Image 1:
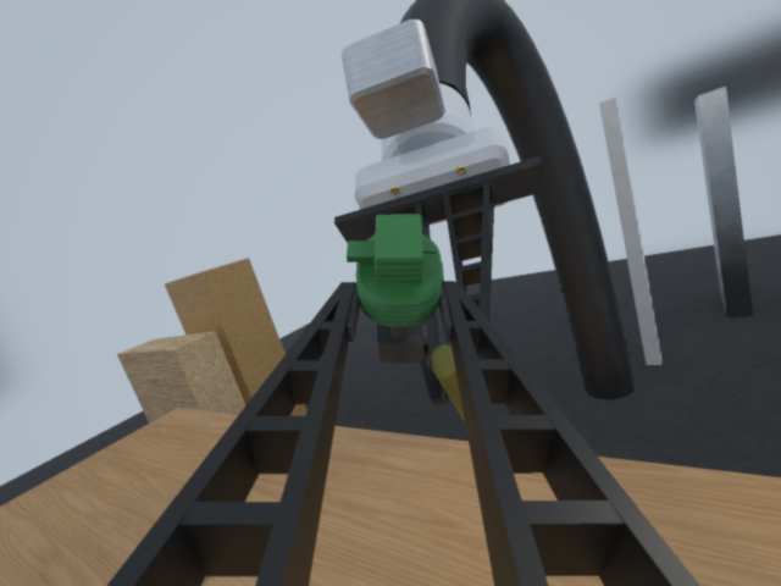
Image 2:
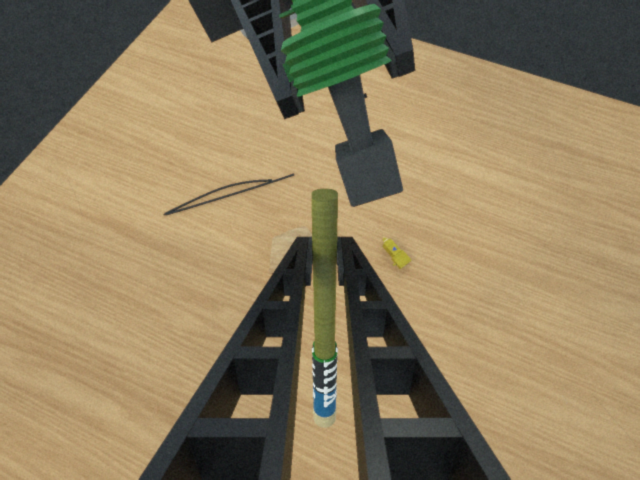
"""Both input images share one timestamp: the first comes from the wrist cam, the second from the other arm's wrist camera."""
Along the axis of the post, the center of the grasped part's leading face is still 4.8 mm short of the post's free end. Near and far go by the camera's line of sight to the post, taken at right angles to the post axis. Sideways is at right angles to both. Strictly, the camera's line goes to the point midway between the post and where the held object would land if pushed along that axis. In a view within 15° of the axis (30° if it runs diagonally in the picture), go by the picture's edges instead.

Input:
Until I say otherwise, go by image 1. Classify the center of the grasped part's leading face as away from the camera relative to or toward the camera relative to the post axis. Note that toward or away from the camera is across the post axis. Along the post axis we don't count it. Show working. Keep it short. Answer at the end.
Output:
Image 1: leading end at (399, 340), post at (443, 360)
Image 2: leading end at (373, 188), post at (324, 194)
Let g be the gap along the axis, d the offset away from image 1's camera, and s the offset to the right in image 1
s ≈ -9.1 mm
In image 1 it looks 13.0 mm out along the axis: 0.5 g + 0.86 d + 0.06 s = 13.0
In image 2 it looks 1.7 mm out along the axis: 0.94 g - 0.32 d - 0.15 s = 1.7
Solving: g = 4.8 mm, d = 13.0 mm
Answer: Away
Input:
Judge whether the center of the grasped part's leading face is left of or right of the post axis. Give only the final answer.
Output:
Left
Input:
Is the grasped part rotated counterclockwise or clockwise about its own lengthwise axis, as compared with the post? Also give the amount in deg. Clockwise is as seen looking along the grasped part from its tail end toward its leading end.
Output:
Clockwise, 1°
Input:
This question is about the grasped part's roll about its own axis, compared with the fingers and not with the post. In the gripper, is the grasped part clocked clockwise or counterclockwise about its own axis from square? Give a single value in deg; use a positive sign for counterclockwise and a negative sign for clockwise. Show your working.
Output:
Across its leading end, its midline runs from (379, 340) to (420, 340)
Square in the fingers, that would run from (379, 340) to (420, 340)
So it's rolled about 0°
Answer: 0
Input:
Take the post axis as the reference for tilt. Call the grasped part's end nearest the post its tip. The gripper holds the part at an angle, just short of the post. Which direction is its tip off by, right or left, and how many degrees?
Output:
Left, 17 degrees
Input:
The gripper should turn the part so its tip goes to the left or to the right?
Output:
So the tip goes to the right.
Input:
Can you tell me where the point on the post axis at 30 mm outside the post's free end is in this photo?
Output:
(416, 311)
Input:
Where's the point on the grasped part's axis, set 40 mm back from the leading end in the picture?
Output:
(399, 261)
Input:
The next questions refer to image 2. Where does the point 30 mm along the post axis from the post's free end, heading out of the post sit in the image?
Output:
(324, 86)
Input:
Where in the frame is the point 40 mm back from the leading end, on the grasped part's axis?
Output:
(327, 24)
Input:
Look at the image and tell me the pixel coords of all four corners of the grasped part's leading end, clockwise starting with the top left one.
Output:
(348, 185), (392, 171), (404, 191), (351, 208)
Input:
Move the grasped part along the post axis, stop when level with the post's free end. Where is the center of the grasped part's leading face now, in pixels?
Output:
(372, 204)
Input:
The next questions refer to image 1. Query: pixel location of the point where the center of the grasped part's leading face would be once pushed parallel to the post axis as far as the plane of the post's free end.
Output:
(404, 347)
